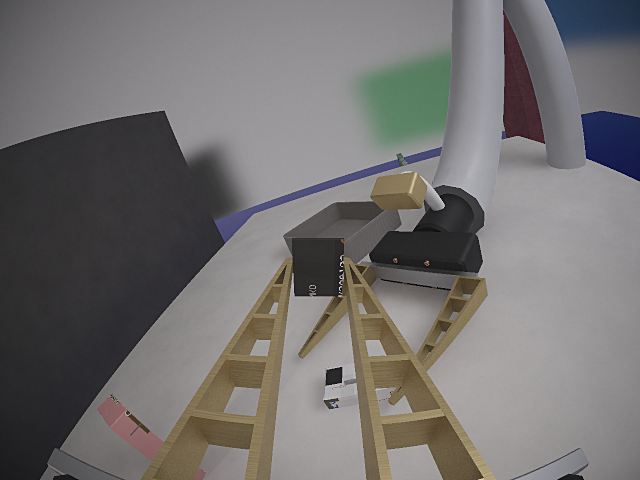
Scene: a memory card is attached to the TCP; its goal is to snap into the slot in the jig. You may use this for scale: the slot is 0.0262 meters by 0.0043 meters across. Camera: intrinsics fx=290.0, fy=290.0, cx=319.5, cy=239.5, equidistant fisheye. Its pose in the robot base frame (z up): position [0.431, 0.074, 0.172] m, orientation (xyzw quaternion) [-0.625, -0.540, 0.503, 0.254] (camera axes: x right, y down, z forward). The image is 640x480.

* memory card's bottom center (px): (318, 295)
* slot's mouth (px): (361, 379)
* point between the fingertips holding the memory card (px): (318, 262)
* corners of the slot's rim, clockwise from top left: (343, 380), (379, 372), (380, 377), (343, 385)
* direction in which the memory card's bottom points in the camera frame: [0.00, 0.91, 0.42]
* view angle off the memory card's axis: 54°
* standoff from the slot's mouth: 80.5 mm
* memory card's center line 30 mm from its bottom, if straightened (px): (295, 245)
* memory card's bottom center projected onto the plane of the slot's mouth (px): (361, 386)
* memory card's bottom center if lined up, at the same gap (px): (319, 288)

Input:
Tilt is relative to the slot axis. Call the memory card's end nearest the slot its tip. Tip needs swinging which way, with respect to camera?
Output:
Toward the camera.

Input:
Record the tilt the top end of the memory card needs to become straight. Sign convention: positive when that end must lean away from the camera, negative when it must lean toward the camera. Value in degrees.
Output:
7°

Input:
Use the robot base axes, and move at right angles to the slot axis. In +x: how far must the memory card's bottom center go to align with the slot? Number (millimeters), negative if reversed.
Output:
-6.1

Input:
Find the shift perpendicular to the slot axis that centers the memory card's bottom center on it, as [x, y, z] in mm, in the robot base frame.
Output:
[-6.1, 0.2, 0.0]

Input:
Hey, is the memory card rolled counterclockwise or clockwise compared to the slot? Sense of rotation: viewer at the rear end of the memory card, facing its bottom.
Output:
counterclockwise

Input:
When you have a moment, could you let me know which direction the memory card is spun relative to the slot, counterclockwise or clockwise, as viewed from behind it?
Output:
Counterclockwise

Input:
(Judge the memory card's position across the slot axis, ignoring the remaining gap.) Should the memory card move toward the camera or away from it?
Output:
away

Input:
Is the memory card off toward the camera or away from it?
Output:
toward

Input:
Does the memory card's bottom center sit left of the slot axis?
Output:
yes

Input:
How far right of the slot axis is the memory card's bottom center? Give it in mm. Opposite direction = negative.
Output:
-2.2

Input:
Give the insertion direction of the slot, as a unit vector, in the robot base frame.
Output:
[0.00, 0.00, -1.00]

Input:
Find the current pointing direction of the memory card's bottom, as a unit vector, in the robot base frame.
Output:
[0.01, -0.36, -0.93]
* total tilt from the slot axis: 21°
